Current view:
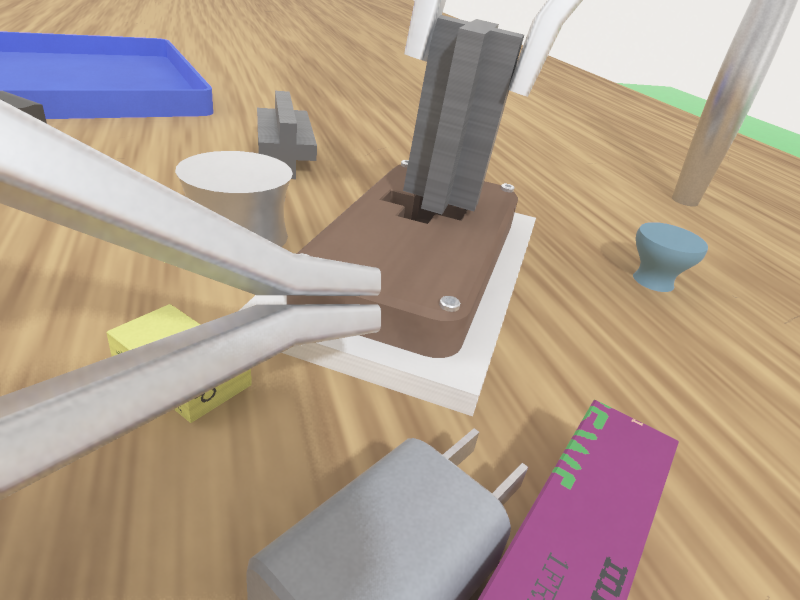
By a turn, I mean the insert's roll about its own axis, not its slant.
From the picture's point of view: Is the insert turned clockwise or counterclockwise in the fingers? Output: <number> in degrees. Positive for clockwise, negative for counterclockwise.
5.9
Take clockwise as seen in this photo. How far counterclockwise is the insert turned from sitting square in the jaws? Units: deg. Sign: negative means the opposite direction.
-5.9
